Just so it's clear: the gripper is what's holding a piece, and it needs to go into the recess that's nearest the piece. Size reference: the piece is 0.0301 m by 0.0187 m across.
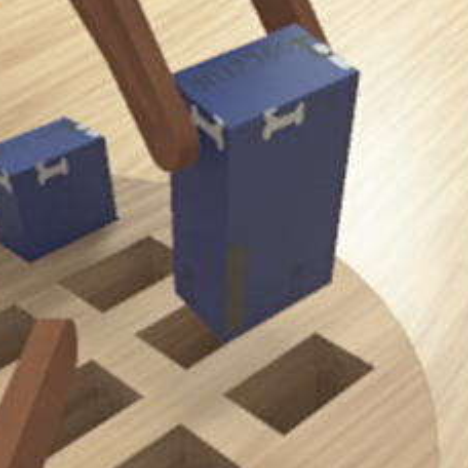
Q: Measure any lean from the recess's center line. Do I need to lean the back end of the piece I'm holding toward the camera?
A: No.
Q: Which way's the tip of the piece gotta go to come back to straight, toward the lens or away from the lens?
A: Toward
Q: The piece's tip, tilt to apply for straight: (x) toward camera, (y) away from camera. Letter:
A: x
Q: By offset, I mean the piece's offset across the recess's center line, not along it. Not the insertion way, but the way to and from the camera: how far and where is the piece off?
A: 4 mm too far from the camera
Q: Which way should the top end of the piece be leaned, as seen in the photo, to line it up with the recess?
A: Left
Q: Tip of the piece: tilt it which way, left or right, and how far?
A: 4° to the right
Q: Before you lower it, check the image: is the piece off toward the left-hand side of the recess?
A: Yes
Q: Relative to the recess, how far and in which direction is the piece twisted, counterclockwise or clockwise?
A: It's twisted 6° clockwise.
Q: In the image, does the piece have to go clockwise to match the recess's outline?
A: No.
